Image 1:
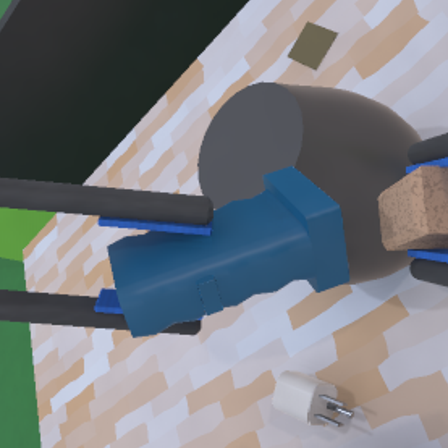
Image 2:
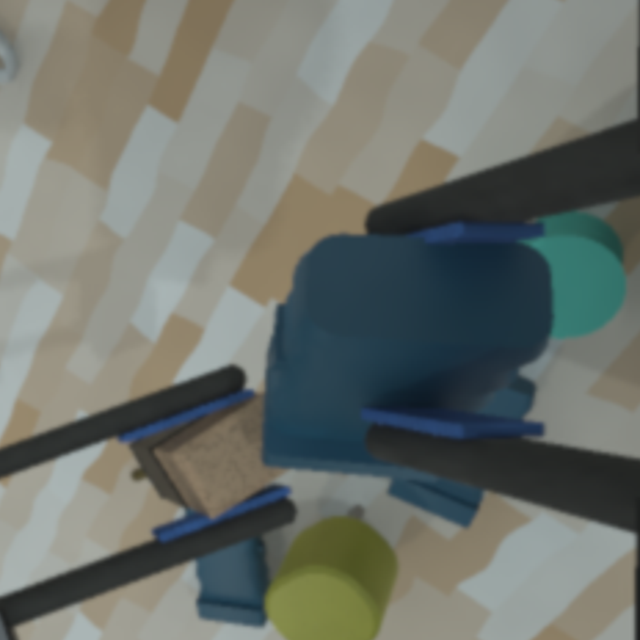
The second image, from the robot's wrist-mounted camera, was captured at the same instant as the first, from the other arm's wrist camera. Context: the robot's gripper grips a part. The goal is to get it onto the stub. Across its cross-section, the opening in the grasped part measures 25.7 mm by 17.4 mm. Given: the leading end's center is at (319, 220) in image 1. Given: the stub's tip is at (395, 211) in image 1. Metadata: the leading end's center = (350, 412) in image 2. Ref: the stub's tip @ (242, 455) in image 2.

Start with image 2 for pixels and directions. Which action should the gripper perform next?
Swing the part's tail end 15 deg toward the bottom of the picture and 10 deg further from the camera, pivoting on its leading end. Roll it 38 deg anticlockwise, as seen from its tail end. Move the part 9 mm toward the bottom of the picture and 18 mm nearer to the camera. Then guide it straight on.
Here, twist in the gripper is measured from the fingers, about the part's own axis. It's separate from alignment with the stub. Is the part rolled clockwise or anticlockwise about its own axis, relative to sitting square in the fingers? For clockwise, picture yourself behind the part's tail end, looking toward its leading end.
Clockwise
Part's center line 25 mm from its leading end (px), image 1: (239, 248)
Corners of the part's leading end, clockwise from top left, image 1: (291, 163), (341, 205), (351, 284), (302, 232)
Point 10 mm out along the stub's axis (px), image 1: (357, 212)
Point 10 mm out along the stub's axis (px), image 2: (254, 456)
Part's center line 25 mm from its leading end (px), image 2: (375, 372)
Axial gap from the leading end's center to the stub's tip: 14 mm
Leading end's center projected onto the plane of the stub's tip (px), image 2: (326, 413)
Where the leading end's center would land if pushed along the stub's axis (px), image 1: (367, 219)
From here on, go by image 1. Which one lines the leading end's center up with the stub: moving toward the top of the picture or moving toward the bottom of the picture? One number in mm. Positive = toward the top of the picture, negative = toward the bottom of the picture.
+2
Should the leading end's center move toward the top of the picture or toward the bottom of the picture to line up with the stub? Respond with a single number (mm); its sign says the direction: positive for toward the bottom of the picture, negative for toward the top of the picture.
-2
